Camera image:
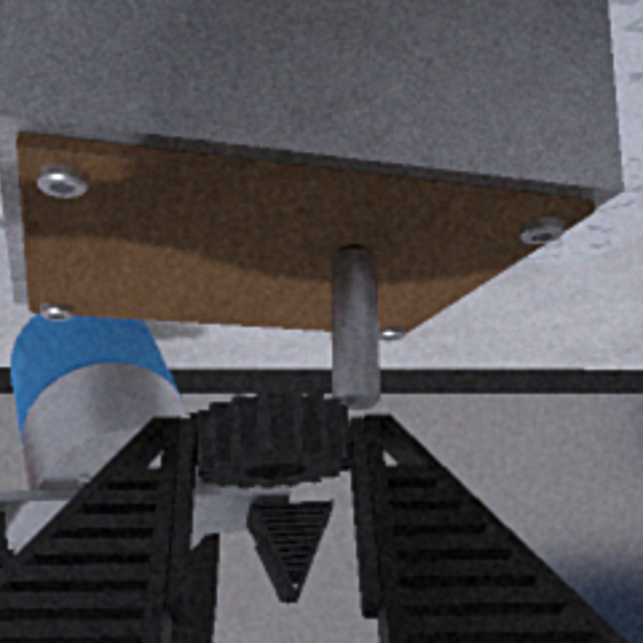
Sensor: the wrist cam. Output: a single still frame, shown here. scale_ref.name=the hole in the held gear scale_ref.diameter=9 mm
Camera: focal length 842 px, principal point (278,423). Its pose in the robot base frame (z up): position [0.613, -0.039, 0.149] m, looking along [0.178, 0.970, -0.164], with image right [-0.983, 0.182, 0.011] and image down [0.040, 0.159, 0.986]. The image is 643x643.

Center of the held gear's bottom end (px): (271,415)
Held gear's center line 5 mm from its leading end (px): (273,448)
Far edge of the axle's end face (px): (356,410)
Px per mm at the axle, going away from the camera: 1.2
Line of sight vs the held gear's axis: 73 degrees
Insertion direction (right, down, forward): [-0.01, -0.99, 0.16]
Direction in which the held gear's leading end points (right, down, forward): [-0.07, -0.95, 0.29]
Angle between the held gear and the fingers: 22 degrees
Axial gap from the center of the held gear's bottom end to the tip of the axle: 0.0028 m
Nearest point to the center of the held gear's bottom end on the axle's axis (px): (357,425)
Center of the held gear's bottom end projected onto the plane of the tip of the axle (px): (271,395)
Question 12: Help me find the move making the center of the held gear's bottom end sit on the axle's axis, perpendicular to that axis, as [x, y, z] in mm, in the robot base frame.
[-11.2, 12.3, 0.0]
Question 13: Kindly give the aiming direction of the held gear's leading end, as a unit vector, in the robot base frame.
[0.08, 0.12, -0.99]
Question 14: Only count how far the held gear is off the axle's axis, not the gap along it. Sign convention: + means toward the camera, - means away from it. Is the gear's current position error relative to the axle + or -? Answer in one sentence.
The error is +.
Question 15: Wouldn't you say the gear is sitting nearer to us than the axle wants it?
Yes
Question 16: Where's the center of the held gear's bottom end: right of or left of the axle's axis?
Left
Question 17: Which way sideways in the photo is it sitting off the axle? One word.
left
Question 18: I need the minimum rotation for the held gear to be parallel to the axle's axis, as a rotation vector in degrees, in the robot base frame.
[-7, 5, 0]
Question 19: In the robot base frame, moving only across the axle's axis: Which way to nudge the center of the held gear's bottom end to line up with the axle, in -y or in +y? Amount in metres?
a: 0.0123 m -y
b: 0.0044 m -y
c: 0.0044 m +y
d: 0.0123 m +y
d
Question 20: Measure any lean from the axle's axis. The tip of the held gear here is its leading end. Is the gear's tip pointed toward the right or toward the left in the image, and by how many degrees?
Toward the left, 4°
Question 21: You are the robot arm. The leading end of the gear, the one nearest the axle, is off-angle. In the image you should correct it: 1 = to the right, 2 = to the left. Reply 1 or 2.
1
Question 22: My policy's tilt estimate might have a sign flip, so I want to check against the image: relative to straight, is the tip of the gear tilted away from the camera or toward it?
The tip is tilted away from the camera.
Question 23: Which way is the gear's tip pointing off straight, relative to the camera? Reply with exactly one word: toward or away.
away
